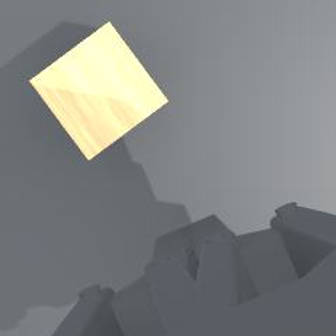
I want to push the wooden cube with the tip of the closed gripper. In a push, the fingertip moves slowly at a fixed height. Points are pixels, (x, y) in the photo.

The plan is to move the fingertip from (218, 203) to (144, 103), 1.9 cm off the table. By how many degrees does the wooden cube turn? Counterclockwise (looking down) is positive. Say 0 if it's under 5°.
12

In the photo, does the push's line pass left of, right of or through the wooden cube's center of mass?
Right of it

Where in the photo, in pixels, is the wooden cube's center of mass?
(102, 91)

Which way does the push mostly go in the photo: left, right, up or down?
up
